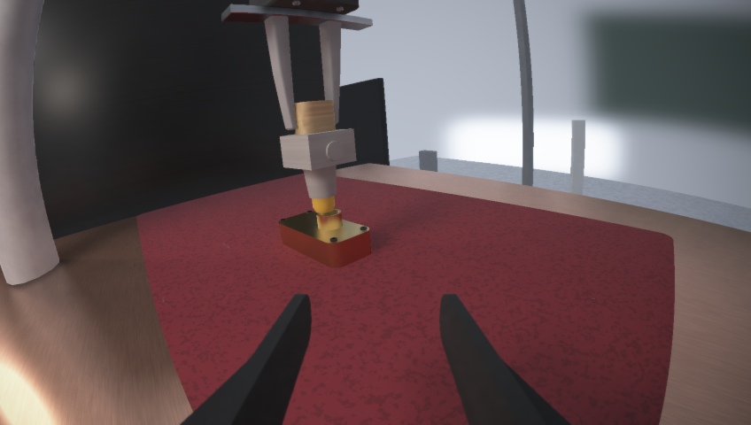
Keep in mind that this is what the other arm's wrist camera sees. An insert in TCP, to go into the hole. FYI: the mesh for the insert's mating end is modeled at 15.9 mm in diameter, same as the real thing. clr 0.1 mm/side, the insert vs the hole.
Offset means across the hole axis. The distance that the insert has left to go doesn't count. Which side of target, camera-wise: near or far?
Near.
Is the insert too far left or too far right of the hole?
left
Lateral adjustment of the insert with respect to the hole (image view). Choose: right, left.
Right
